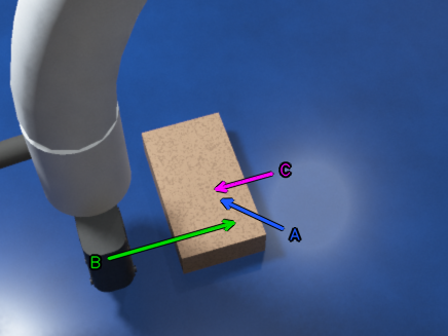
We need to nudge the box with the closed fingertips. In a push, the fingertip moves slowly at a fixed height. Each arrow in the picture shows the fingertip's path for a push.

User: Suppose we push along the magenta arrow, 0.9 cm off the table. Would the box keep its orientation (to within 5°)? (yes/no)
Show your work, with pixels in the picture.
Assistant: The push goes from (271, 173) to (216, 189).
In the picture, it goes mostly left.
The center of mass is at (201, 190).
The push's line passes through the center of mass.
Pushing left, through the center of mass, slides it with almost no turn.
Answer: yes
